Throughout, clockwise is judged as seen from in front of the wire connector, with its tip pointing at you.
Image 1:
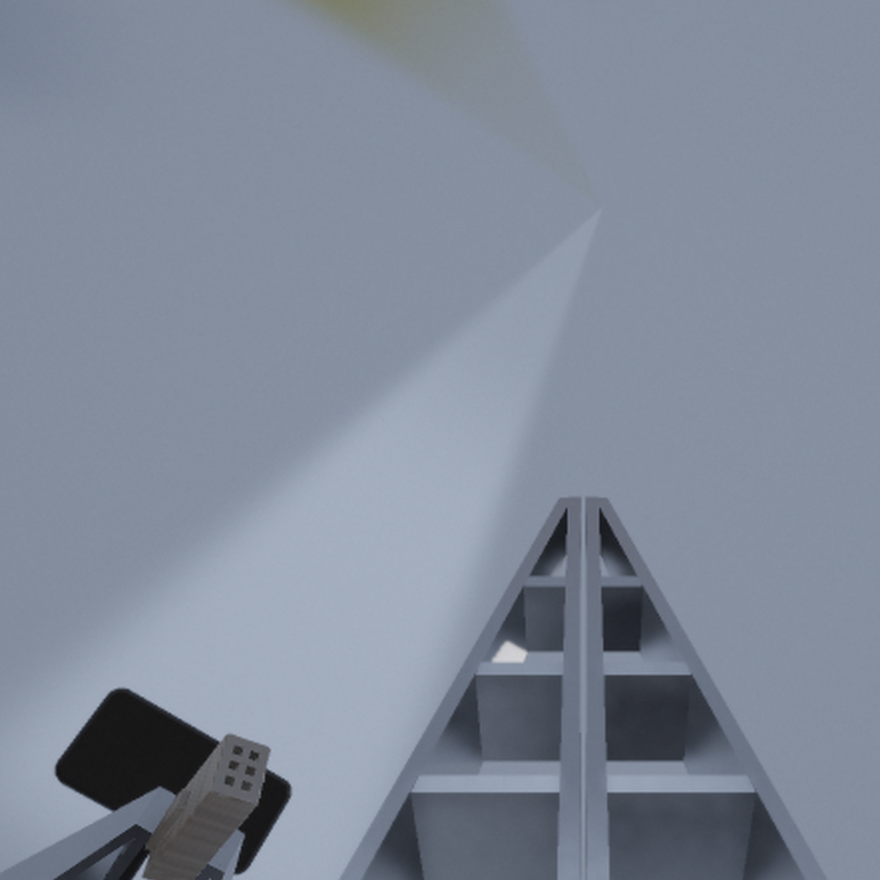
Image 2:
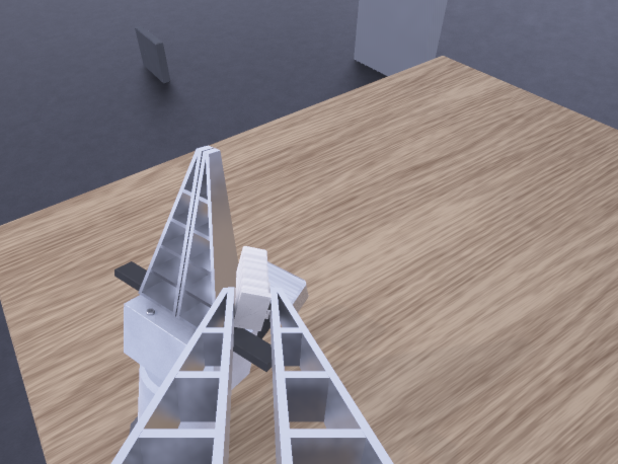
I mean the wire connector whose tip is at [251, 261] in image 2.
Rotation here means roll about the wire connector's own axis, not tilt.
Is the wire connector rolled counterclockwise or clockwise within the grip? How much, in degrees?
counterclockwise, 13°
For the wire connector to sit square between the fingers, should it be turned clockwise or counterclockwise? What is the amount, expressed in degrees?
clockwise, 13°
